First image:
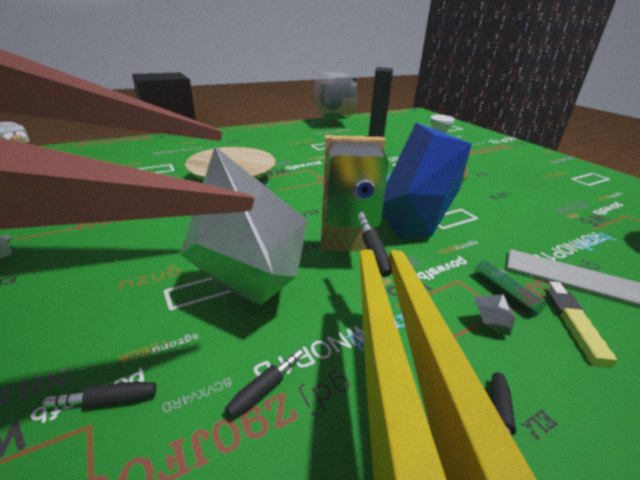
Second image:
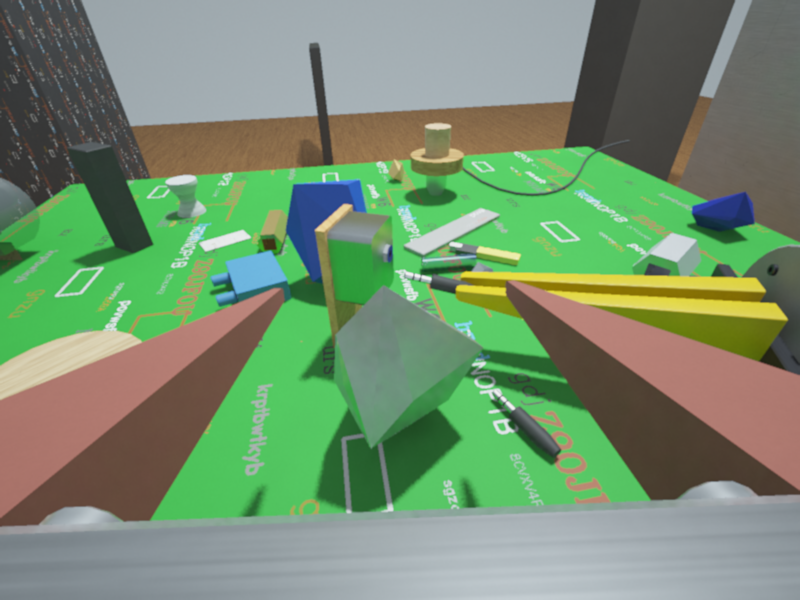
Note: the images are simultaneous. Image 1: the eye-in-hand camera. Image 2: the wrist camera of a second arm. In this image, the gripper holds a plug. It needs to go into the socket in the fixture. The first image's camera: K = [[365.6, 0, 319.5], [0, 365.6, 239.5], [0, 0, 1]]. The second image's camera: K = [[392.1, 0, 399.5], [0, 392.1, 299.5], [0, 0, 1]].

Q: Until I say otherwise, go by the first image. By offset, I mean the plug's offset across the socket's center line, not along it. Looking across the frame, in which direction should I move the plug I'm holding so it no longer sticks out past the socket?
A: To the right.

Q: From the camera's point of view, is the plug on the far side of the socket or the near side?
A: The far side

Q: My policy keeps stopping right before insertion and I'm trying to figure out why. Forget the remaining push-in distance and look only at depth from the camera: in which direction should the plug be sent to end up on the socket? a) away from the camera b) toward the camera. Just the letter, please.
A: b

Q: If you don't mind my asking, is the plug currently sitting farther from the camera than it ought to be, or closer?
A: farther

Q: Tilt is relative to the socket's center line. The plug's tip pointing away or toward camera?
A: toward

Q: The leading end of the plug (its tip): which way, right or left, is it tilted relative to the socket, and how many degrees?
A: Left, 7°

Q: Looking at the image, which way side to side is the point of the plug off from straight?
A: Left
